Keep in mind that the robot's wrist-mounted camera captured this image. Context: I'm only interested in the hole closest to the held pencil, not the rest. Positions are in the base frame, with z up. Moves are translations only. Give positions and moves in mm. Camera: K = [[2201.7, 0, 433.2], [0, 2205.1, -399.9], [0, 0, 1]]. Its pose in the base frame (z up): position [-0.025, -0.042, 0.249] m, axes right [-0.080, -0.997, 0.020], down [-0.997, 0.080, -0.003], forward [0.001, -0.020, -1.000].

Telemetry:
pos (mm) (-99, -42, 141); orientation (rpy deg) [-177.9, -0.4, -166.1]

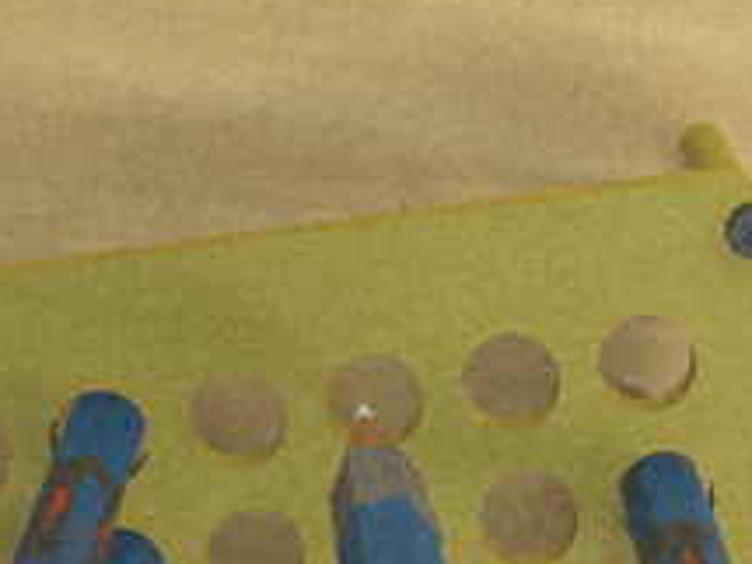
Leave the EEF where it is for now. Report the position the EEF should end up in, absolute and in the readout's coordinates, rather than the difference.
(-99, -42, 141)

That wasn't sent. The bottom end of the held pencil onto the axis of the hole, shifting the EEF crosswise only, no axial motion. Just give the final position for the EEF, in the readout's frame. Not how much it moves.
(-102, -43, 141)
